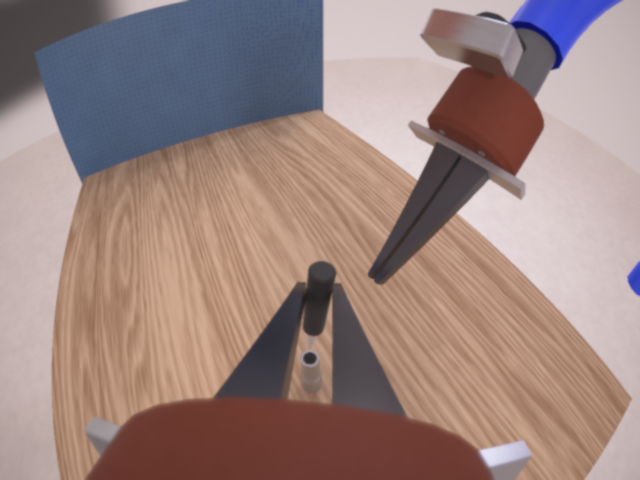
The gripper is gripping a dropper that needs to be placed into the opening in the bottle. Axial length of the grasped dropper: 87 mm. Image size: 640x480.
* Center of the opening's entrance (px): (309, 358)
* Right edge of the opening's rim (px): (316, 357)
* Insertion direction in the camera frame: [0.00, 0.71, 0.70]
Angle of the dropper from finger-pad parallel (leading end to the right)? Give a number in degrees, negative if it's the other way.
-6
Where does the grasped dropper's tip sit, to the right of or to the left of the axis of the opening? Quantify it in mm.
Right, 1 mm
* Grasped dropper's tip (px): (309, 347)
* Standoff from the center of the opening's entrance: 19 mm
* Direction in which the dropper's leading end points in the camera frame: [-0.10, 0.71, 0.70]
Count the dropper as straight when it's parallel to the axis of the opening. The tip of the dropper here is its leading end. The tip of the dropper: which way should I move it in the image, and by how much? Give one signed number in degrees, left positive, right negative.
-6°
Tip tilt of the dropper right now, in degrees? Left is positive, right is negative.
+6°
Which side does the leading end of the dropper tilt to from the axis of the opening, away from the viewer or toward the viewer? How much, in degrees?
Away, 1°
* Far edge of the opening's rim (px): (309, 352)
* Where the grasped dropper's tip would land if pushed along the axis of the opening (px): (310, 358)
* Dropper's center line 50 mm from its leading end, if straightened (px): (307, 310)
